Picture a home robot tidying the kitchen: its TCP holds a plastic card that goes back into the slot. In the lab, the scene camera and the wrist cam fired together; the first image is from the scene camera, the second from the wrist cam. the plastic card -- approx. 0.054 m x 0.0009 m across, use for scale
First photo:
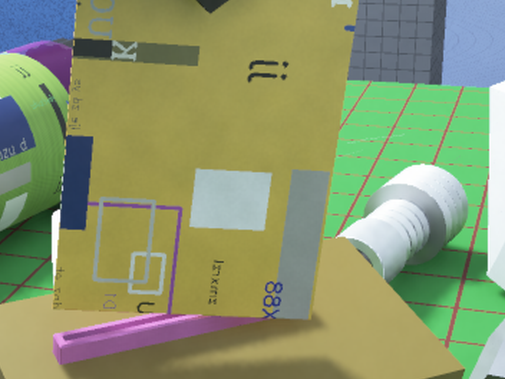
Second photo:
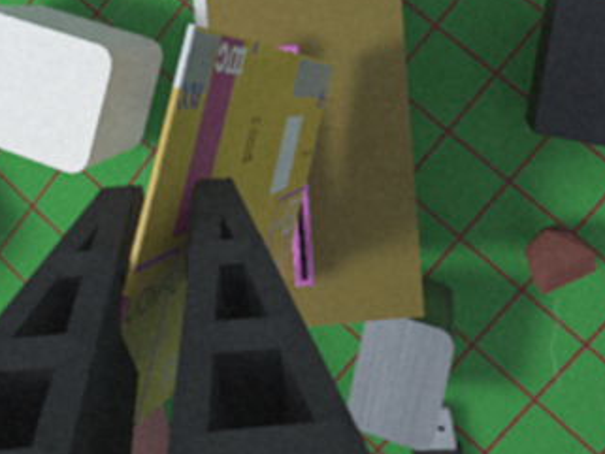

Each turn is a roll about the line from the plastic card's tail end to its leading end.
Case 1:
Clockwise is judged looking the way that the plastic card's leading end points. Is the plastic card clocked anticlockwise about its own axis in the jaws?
no

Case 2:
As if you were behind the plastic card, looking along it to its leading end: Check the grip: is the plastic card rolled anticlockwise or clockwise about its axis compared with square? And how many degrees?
clockwise, 18°

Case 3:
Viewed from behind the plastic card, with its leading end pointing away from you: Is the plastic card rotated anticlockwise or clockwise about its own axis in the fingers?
clockwise
